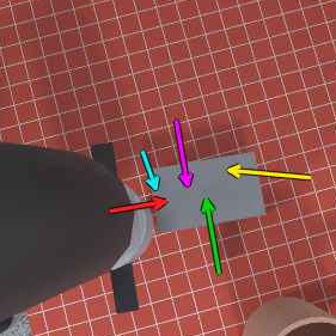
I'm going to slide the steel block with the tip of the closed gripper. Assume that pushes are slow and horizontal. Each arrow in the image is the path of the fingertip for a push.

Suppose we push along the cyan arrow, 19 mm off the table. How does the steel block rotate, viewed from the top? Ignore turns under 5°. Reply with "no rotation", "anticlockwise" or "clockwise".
anticlockwise
